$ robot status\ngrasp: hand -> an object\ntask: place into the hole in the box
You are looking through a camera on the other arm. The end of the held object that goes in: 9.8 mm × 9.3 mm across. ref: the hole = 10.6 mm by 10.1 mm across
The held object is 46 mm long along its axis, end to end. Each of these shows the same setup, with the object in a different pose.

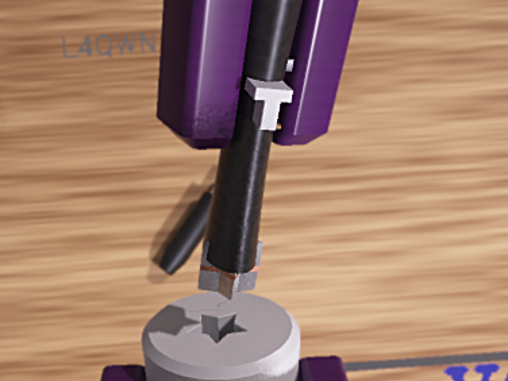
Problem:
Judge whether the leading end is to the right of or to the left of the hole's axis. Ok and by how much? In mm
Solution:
1 mm right
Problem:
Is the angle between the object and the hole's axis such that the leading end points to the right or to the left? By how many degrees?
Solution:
10 deg left
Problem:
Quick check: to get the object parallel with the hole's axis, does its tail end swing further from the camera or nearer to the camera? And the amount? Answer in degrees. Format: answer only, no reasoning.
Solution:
2 deg further

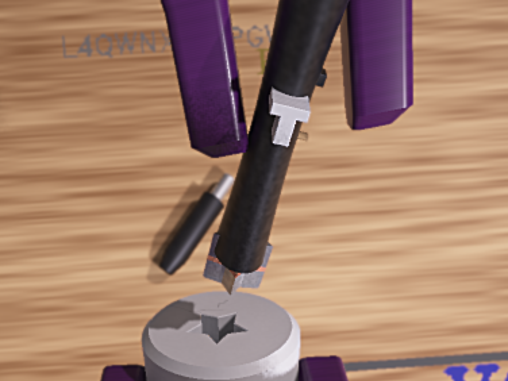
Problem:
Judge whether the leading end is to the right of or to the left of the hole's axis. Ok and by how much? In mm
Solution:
3 mm right
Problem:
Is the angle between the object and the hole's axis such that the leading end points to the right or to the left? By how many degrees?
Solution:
15 deg left
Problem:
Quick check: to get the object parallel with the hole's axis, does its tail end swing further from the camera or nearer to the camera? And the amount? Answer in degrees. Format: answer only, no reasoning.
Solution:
10 deg further

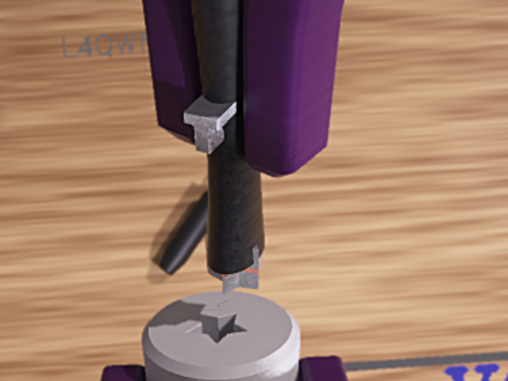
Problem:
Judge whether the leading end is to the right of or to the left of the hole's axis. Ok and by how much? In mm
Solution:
4 mm right
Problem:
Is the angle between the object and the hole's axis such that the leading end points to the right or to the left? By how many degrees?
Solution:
0 deg
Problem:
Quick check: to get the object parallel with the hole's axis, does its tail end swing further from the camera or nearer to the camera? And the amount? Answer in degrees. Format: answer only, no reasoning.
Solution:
14 deg further

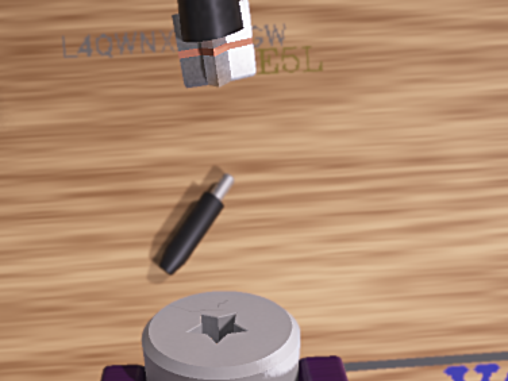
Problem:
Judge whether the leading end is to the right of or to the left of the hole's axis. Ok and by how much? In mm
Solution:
2 mm right
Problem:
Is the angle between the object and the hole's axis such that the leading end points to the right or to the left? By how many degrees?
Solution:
7 deg right
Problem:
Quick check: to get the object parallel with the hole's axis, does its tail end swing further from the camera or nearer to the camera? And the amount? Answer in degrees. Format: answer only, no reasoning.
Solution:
1 deg nearer

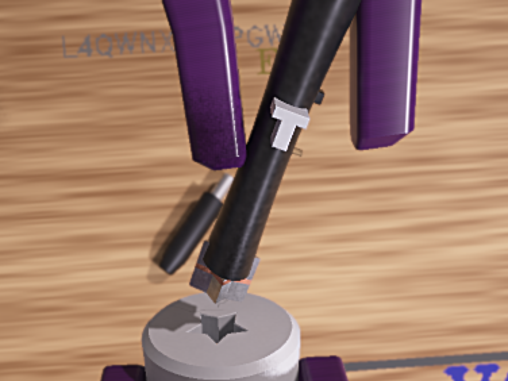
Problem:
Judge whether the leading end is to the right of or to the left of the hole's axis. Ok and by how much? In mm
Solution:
0 mm
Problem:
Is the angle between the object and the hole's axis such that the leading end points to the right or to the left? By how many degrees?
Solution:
21 deg left
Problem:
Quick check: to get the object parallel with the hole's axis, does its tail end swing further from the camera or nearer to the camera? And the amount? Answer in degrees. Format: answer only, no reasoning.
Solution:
2 deg further

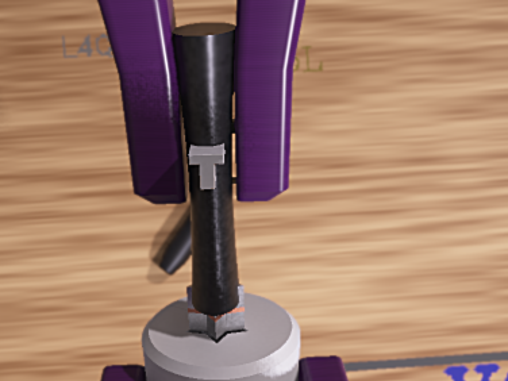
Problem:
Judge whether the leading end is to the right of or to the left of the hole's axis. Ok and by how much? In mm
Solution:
0 mm
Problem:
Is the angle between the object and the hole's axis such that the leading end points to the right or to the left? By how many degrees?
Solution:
0 deg
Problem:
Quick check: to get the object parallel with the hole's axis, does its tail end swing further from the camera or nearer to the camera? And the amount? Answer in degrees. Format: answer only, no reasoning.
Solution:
0 deg
